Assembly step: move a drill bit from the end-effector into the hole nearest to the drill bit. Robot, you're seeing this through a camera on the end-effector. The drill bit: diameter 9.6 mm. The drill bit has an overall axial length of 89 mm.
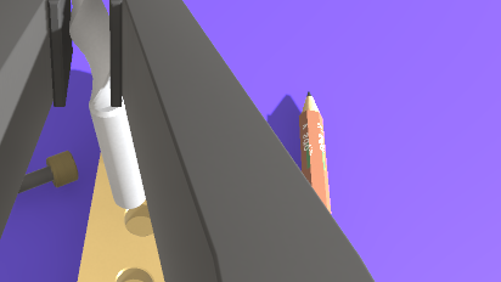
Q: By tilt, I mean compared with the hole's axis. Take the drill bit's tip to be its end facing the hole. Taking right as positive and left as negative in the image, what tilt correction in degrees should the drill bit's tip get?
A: -9°
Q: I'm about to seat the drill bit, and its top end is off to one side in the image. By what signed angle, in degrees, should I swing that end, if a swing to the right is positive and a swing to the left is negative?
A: 9°
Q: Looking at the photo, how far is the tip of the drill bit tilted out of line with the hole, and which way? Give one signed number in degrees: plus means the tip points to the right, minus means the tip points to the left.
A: 9°
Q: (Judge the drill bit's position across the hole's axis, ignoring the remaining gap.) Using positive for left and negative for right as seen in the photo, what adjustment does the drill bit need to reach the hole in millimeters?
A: -4 mm
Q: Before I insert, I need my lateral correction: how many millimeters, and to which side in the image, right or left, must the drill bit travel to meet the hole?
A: 4 mm, right
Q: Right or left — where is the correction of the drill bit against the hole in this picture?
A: Right
